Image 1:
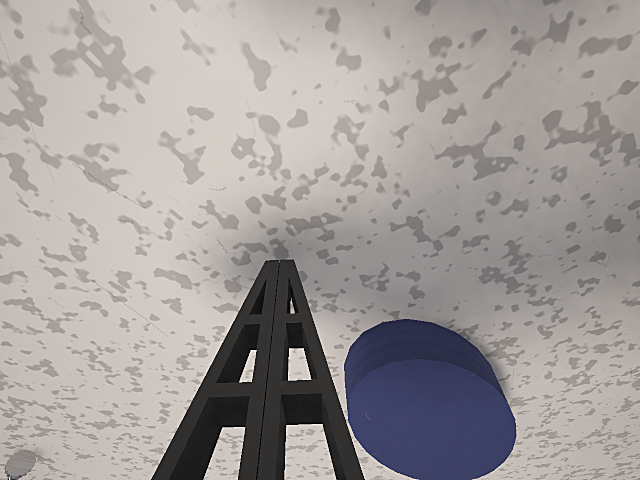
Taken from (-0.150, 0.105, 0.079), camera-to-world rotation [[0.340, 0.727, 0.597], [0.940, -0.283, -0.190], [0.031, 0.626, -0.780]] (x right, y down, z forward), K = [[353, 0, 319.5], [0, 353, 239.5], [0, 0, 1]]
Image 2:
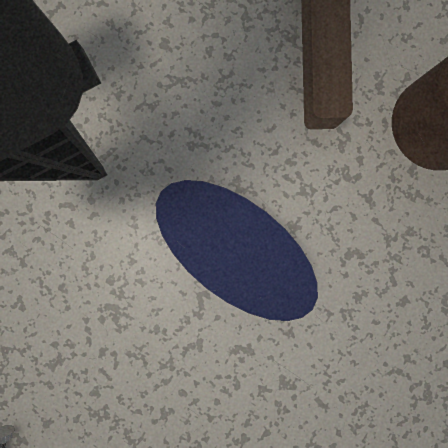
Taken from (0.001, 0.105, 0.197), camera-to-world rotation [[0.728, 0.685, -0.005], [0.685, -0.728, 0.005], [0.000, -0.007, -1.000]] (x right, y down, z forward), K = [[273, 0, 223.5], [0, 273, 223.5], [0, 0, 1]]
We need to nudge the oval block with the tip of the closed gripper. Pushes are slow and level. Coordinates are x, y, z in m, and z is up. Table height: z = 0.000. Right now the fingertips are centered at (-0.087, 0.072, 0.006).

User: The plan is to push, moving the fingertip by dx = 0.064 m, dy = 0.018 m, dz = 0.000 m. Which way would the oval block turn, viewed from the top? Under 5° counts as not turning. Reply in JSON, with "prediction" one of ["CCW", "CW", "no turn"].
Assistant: {"prediction": "no turn"}

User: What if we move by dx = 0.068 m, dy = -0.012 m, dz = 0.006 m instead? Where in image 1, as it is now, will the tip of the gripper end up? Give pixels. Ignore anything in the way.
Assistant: (322, 404)
